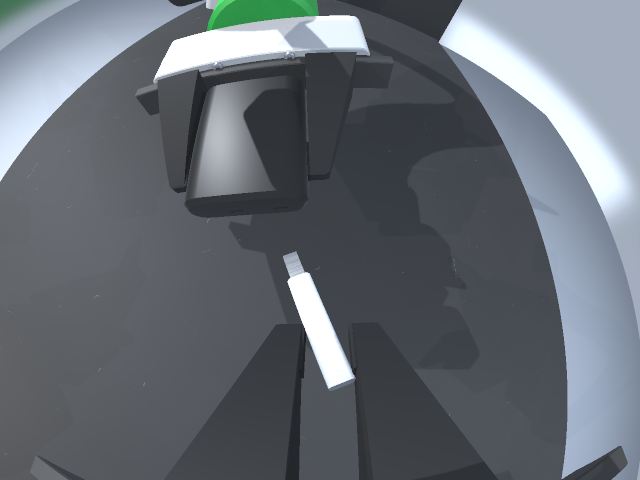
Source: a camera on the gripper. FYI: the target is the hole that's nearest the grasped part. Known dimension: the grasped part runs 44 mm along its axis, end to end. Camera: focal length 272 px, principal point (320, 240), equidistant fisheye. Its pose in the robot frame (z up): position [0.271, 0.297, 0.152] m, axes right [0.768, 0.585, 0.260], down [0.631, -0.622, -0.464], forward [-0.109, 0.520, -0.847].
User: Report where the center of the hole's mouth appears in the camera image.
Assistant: (281, 208)
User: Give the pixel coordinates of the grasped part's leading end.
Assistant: (289, 255)
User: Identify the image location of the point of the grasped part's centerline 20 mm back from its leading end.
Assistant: (310, 307)
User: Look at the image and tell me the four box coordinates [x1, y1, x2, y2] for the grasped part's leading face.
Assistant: [282, 251, 297, 259]
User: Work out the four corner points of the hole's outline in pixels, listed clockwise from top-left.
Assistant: (273, 207), (288, 206), (289, 209), (274, 210)
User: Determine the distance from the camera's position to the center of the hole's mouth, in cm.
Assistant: 9.7 cm
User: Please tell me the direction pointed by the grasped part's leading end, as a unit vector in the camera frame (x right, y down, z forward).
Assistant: [-0.35, -0.69, 0.63]
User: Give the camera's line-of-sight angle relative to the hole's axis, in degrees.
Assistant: 68
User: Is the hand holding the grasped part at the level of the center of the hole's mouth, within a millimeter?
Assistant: No
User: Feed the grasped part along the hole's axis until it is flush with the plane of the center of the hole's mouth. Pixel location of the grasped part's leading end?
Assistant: (288, 203)
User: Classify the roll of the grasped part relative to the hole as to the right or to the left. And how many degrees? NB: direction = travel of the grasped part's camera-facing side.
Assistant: Unclear from this view: somewhere between 25° left and 8° right. A closer look or another angle would help.
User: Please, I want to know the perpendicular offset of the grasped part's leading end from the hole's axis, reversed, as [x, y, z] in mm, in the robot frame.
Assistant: [-2.0, -0.7, -4.1]
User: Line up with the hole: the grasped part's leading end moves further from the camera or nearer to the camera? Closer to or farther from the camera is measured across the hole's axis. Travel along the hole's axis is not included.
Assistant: Further
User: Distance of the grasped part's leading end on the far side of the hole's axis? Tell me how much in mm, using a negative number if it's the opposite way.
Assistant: -3.9
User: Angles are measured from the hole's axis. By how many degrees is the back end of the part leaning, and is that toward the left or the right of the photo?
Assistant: 15°, toward the right.
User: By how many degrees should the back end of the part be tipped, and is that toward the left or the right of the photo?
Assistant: 15°, toward the left.
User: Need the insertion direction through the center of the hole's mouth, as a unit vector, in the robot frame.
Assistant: [-0.67, 0.71, 0.21]
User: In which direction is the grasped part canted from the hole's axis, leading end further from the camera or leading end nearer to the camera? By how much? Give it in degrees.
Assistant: 28° further
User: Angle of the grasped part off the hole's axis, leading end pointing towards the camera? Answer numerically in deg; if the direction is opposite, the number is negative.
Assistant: -28
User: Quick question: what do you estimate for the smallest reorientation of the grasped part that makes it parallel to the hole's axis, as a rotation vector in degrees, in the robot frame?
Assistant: [20, 22, -10]
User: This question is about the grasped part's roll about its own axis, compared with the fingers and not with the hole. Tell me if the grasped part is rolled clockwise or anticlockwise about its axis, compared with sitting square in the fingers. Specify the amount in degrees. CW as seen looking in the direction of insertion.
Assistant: Can't tell exactly from this view: probably between 3° clockwise and 30° anticlockwise. I'd look again from closer, or from another side.
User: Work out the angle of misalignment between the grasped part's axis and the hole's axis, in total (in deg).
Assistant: 31
